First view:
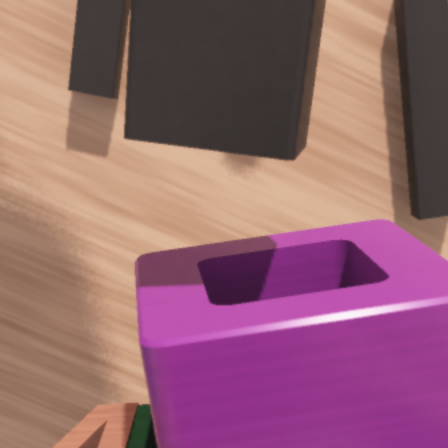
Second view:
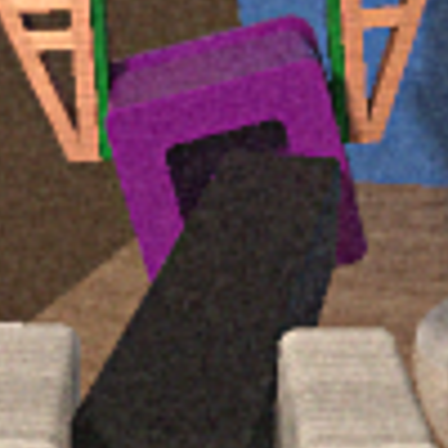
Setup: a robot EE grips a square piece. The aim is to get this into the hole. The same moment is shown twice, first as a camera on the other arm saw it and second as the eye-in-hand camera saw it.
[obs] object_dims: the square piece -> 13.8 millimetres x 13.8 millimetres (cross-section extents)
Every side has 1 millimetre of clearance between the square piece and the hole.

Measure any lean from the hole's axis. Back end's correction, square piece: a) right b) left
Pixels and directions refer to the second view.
a

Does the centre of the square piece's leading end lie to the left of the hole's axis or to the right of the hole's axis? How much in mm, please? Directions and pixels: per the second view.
right, 4.6 mm

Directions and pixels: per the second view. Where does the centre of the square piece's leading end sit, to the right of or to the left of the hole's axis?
right

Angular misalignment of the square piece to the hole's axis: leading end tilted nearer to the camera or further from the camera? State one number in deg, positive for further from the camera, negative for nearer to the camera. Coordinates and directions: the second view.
-1

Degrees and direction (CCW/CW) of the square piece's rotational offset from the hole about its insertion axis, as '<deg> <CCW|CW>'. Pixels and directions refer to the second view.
16 CW

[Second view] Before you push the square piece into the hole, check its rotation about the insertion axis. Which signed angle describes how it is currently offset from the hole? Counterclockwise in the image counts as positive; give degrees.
-16°

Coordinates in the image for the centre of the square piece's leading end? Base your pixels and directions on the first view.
(221, 142)

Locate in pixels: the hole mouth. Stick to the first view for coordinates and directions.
(286, 269)

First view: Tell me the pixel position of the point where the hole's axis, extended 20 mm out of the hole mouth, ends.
(265, 33)

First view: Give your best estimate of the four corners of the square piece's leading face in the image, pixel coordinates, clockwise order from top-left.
(120, 138), (162, 126), (306, 145), (293, 161)

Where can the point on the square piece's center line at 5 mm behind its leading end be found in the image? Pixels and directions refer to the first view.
(227, 80)

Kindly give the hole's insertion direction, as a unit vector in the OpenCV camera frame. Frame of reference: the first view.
[0.11, 0.90, 0.42]

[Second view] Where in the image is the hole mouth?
(238, 189)

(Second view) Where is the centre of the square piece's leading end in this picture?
(280, 208)

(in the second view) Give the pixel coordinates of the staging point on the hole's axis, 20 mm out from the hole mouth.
(246, 239)

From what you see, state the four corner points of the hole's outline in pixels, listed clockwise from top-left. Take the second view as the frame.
(161, 147), (283, 115), (313, 229), (193, 260)

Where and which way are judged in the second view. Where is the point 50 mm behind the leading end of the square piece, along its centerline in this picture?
(196, 409)

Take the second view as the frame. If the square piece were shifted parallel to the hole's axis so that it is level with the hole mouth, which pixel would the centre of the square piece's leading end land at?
(273, 180)

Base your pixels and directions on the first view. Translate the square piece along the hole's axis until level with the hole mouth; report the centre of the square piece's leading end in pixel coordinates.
(237, 276)
